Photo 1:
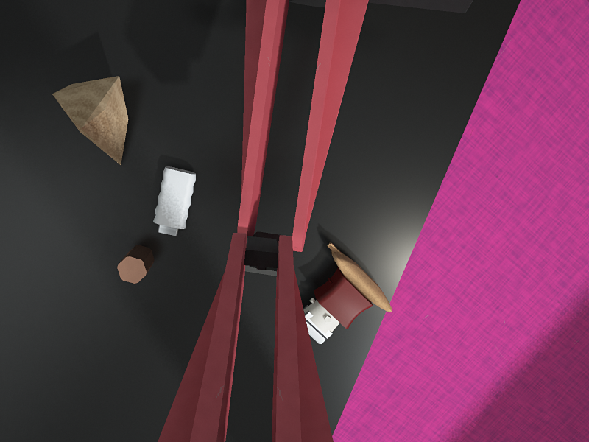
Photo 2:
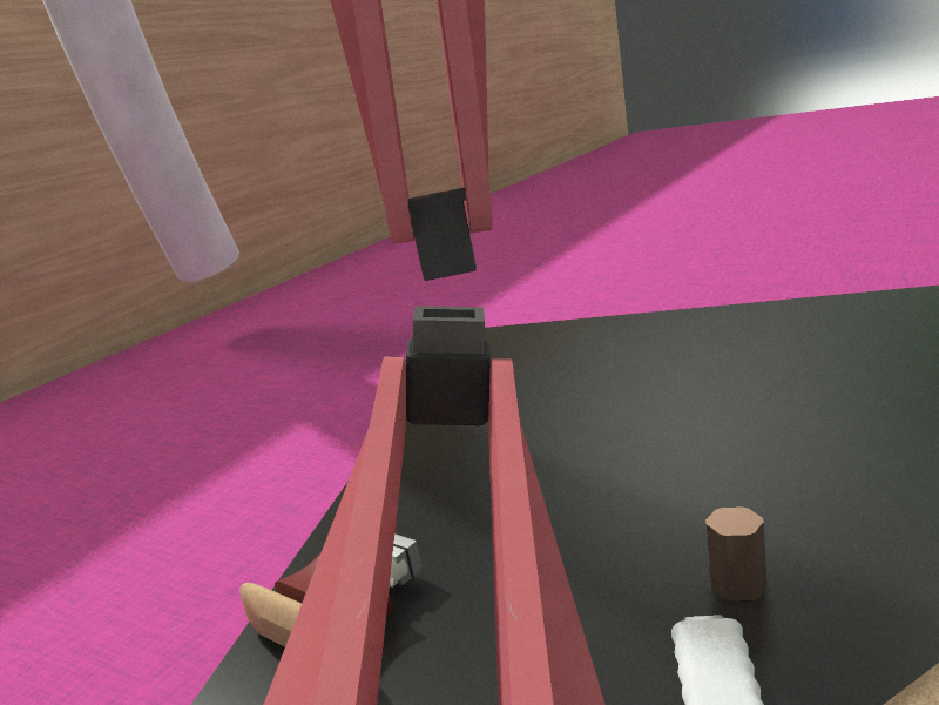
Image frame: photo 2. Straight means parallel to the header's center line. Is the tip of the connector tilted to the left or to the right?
The tip is tilted to the right.
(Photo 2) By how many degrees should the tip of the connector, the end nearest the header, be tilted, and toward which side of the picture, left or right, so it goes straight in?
13° to the left
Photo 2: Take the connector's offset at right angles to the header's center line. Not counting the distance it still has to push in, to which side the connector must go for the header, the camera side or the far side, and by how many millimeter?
To the far side, 10.2 mm.
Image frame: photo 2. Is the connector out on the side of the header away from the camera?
No
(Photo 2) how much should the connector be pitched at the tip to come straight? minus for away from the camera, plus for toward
-5°
